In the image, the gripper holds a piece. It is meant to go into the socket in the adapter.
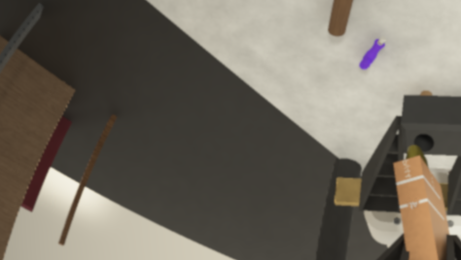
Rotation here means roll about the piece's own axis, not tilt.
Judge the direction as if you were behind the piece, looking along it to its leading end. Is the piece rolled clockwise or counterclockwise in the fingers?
counterclockwise
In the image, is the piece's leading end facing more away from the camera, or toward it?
away
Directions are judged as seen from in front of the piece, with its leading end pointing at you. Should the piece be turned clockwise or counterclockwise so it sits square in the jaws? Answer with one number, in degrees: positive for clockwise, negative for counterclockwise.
-16
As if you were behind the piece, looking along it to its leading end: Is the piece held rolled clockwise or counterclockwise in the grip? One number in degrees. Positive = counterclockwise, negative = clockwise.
16
